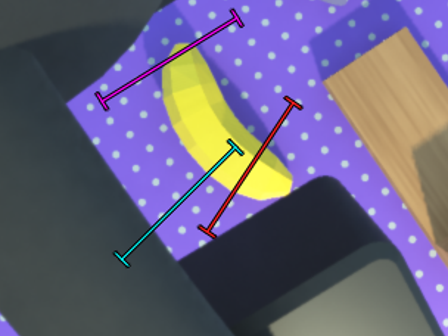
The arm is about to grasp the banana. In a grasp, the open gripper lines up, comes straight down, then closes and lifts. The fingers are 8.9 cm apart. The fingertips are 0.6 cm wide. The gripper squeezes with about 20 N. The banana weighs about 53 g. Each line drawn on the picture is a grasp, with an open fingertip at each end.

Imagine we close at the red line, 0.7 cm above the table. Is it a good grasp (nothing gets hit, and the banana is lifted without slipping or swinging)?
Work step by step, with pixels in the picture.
Open fingertips: [207, 231] and [293, 102]
Way in: clear.
The fingers overlap it by 2.1 cm from their tips.
Width at the pads: 3.1 cm
Once gripped, the pads press on it head-on.
Weight: about 53 g
Center of mass: [216, 129], 2.8 cm horizontally from the middle of where it's gripped
The pads can hold that.
Answer: Yes
